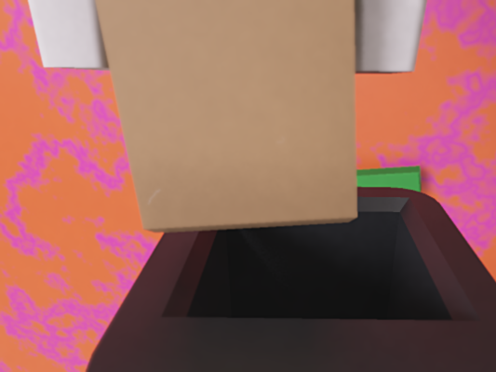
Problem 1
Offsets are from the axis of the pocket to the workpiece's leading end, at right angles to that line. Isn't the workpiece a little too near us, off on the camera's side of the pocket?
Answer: Yes

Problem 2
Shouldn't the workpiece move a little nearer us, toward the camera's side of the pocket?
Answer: No

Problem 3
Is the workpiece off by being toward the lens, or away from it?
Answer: Toward the lens, 1 mm.

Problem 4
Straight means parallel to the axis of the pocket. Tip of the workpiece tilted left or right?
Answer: Right

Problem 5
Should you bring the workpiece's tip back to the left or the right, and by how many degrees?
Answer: The left, 4.3°

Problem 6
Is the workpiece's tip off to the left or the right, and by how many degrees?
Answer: The right, 4.3°

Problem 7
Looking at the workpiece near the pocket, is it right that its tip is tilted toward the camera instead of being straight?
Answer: Yes

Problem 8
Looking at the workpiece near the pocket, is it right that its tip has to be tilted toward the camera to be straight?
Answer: No

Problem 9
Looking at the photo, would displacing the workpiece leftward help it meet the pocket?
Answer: No
